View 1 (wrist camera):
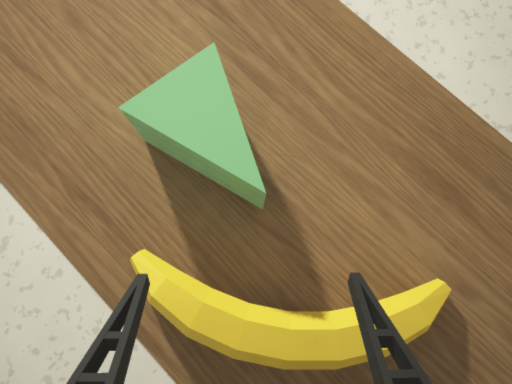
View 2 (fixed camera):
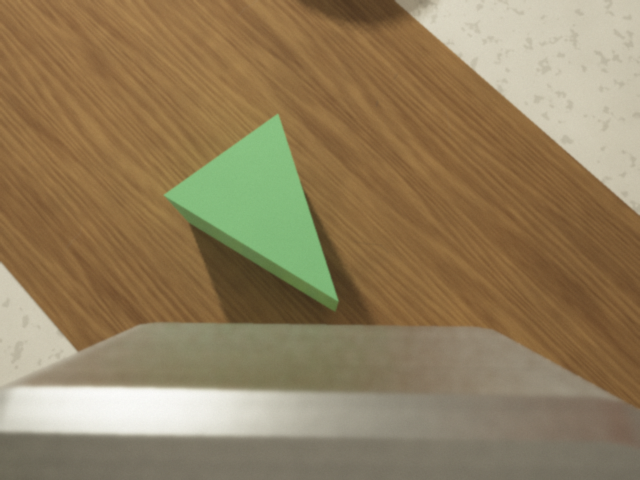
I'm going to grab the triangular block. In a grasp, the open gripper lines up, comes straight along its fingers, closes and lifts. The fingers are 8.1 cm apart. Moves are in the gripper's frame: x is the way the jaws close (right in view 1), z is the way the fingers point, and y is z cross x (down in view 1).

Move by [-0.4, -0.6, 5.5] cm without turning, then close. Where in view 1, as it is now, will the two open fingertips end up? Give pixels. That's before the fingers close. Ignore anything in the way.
[163, 186] and [318, 186]

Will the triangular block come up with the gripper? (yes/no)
yes

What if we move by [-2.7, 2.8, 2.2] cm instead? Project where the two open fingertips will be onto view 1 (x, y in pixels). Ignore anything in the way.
[114, 280] and [275, 279]
